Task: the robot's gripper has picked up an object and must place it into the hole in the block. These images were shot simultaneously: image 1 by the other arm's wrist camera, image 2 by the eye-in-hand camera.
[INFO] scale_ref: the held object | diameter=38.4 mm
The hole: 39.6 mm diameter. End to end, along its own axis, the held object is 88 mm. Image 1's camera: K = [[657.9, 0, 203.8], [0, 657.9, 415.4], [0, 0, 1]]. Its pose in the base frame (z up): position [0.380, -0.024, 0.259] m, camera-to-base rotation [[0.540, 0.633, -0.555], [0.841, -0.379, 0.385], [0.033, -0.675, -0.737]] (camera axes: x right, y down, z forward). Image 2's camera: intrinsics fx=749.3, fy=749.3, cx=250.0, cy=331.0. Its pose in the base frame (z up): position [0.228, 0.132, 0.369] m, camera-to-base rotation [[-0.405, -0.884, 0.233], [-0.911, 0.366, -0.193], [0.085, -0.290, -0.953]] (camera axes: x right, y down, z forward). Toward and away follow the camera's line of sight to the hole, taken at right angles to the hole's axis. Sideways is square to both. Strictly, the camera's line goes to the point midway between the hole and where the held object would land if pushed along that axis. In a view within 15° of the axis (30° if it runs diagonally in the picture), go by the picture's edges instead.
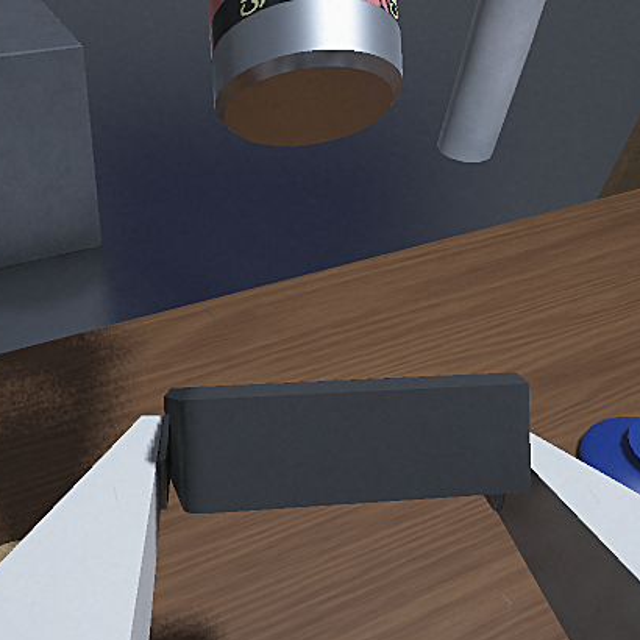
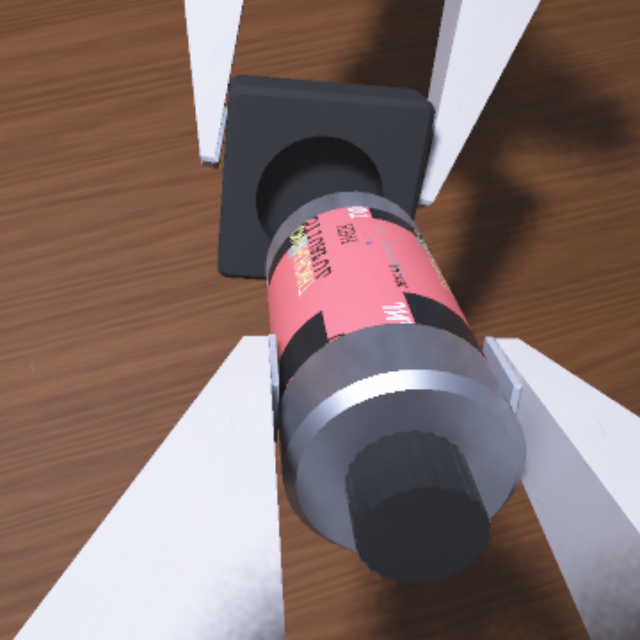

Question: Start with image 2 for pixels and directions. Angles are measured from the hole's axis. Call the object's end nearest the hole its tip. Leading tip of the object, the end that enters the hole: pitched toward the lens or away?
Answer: Toward the lens

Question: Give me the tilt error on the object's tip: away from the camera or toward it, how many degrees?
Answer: Toward the camera, 3°
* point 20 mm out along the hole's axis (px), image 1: (310, 287)
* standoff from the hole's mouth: 55.8 mm
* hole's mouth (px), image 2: (319, 200)
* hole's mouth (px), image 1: (314, 381)
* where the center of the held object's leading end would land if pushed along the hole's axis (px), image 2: (320, 192)
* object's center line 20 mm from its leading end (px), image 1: (302, 15)
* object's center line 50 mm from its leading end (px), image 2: (378, 381)
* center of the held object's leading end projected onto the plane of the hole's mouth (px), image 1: (317, 381)

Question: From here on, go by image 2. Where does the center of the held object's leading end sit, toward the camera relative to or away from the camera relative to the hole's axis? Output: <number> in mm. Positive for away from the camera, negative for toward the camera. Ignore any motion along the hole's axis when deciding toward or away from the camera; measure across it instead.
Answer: -2.2
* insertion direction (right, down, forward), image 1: [0.05, 1.00, 0.05]
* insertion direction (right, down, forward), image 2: [-0.02, -0.47, 0.88]
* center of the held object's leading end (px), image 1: (307, 111)
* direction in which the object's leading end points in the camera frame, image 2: [-0.02, -0.52, 0.86]
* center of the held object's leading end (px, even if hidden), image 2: (344, 263)
